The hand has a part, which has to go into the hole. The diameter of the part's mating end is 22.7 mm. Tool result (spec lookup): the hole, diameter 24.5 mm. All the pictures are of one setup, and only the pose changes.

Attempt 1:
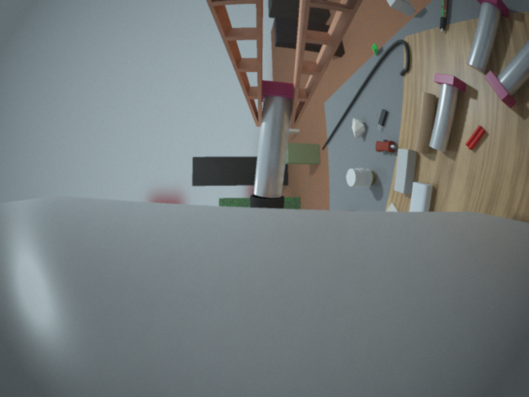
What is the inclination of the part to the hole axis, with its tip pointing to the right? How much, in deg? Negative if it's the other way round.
-4

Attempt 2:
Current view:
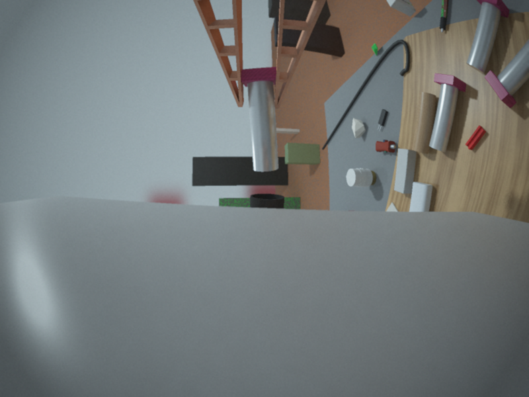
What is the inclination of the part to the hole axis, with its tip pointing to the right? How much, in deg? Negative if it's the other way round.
6

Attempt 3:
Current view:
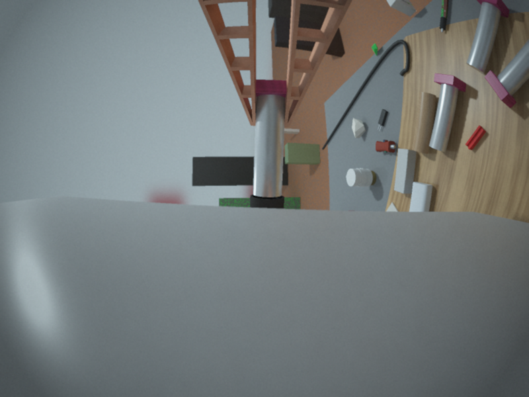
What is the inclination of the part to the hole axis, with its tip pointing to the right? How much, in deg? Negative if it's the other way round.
0

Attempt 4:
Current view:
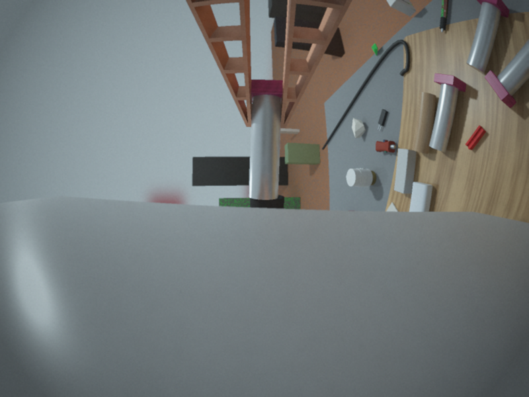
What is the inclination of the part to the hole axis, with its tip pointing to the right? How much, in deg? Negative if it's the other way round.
0

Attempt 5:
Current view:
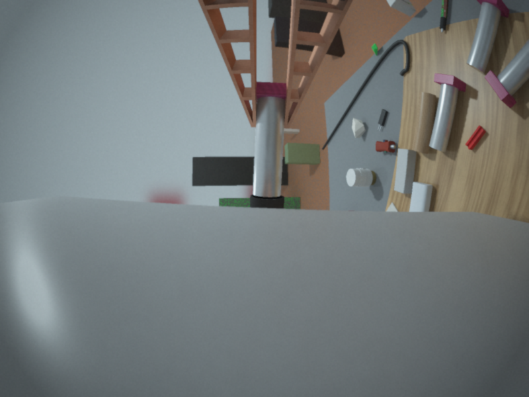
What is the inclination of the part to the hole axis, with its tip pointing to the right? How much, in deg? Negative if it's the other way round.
-1

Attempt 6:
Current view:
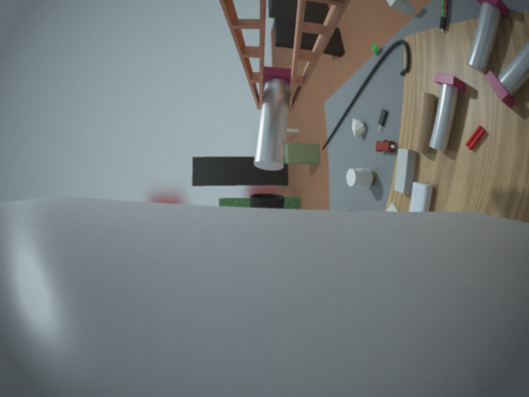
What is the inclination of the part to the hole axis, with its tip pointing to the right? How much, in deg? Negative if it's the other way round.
-4
